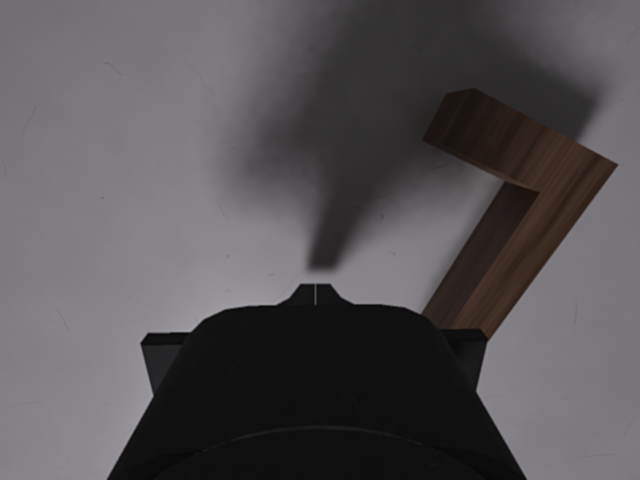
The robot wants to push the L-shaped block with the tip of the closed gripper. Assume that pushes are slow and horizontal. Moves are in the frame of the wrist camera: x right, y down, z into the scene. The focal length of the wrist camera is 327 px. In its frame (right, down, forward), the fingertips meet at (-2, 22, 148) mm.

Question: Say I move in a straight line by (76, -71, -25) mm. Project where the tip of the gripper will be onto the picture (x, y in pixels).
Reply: (515, 109)

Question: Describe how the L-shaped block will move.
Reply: It slides, and turns clockwise by about 30° (seen from above).
